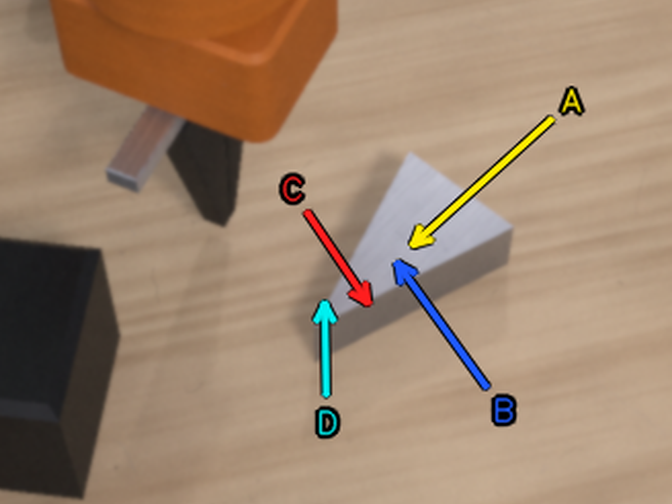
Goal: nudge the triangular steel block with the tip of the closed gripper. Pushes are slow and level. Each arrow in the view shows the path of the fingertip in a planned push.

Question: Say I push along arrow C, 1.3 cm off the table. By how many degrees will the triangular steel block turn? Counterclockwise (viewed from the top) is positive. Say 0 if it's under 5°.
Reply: 24
